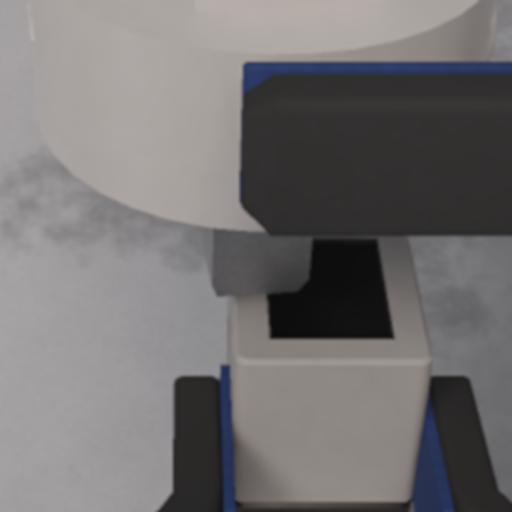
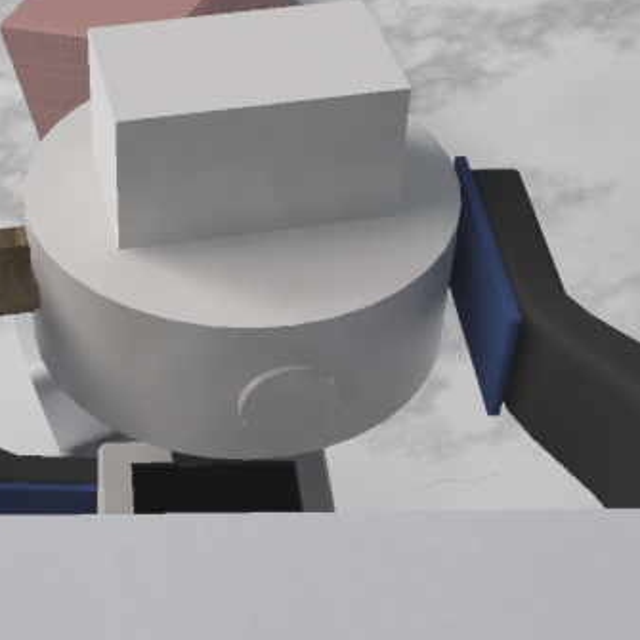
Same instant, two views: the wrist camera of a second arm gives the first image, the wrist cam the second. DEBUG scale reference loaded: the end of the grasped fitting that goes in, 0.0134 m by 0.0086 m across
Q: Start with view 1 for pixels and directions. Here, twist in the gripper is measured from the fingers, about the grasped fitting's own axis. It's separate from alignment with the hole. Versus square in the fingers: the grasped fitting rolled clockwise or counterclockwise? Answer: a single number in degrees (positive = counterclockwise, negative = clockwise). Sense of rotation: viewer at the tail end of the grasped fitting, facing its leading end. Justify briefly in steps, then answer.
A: Across its leading end, its midline runs from [207, 259] to [285, 253]
Square in the fingers, that would run from [207, 255] to [286, 256]
So it's rolled about 8° counterclockwise
Answer: 8
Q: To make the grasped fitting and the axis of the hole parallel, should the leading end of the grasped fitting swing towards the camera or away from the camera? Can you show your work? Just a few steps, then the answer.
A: If it were straight, the grasped fitting would be seen about 56° from end-on
It's seen about 54° from end-on
Its tail end leans 56 - 54 = 2° towards the camera, so its leading end points away from the camera
Answer: Towards
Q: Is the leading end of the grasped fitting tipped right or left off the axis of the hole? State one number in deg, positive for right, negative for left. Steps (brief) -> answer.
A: Leading end at [246, 256]
20 mm back along its center line: [256, 57]
If it were straight, that would be at [253, 53]
The difference has a component of 3.9 px right
At about 12.17 px/mm, that's 3.9 / 12.17 = 0.3 mm
Its tail end leans asin(0.3 / 20) = 1° that way, so its leading end points left
Answer: -1
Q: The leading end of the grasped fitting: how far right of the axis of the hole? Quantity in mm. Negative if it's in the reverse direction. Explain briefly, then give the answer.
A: Leading end at [246, 256], hole at [325, 286]
Gap along the axis ≈ 2.1 mm
Pushed straight in, it lands at [246, 275]
Its miss has a component of 80.3 px left
Scale that way ≈ 10.85 px/mm
Offset = 80.3 / 10.85 = 7.4 mm
Answer: -7.4
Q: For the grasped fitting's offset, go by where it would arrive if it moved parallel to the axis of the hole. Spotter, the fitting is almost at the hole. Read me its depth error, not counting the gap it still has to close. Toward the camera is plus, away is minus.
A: -1.2 mm
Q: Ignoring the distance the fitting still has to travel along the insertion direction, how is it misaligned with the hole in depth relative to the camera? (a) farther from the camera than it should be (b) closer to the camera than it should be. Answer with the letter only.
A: a
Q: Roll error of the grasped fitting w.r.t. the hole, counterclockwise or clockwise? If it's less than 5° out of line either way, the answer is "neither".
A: Counterclockwise
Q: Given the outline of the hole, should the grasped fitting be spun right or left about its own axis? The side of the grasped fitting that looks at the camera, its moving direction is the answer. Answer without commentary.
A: Left
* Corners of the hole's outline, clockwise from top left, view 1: [265, 240], [374, 240], [391, 337], [272, 337]
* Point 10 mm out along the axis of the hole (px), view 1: [333, 192]
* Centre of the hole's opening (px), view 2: [217, 504]
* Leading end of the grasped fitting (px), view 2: [231, 433]
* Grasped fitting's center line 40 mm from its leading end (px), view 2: [243, 87]
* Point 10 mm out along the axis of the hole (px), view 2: [223, 429]
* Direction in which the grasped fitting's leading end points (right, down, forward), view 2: [0.03, 0.77, 0.64]
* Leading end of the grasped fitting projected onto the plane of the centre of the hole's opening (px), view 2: [230, 448]
